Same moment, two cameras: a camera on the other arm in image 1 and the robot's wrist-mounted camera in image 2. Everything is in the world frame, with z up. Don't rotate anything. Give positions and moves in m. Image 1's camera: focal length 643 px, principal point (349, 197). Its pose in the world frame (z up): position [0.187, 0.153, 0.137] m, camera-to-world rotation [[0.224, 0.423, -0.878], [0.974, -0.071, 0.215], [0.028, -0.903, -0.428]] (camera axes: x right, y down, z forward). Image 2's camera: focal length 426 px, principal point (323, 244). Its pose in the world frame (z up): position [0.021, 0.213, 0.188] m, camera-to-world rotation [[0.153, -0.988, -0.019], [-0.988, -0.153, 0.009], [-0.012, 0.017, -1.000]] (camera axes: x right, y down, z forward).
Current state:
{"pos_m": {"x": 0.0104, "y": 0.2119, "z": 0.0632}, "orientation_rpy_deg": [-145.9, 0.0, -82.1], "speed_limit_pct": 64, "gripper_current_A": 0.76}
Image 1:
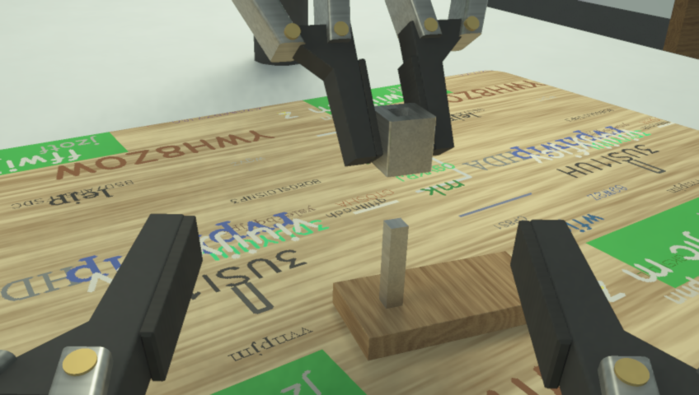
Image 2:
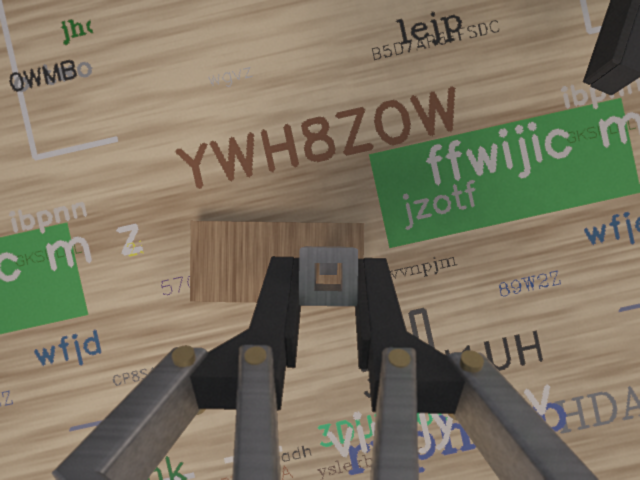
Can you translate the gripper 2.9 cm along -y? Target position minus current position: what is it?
{"x": 0.0000, "y": -0.0290, "z": 0.0000}
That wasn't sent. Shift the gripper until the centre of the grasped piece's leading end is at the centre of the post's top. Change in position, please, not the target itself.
{"x": 0.0003, "y": 0.0001, "z": -0.0201}
